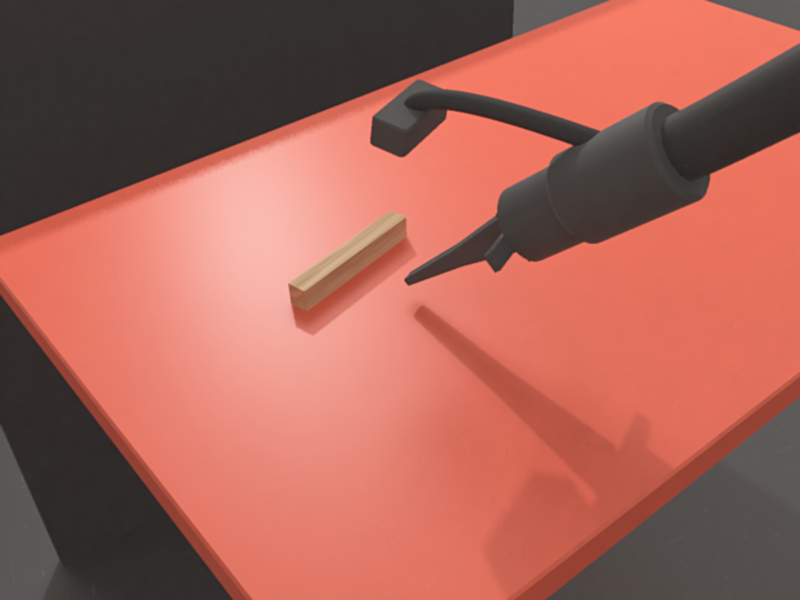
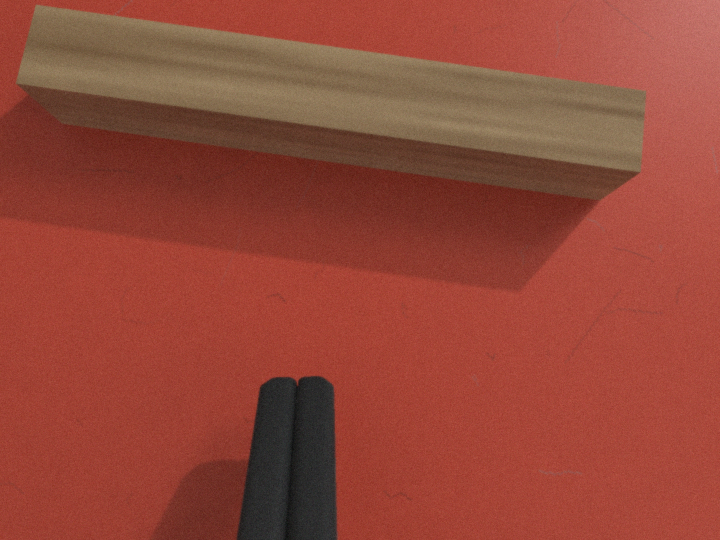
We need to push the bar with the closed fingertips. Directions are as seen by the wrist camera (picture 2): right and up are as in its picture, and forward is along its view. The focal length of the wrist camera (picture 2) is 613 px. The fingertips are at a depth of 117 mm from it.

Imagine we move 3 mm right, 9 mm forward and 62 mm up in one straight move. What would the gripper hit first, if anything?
The bar

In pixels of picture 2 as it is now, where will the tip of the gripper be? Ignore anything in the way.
(319, 78)

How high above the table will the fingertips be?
16 mm
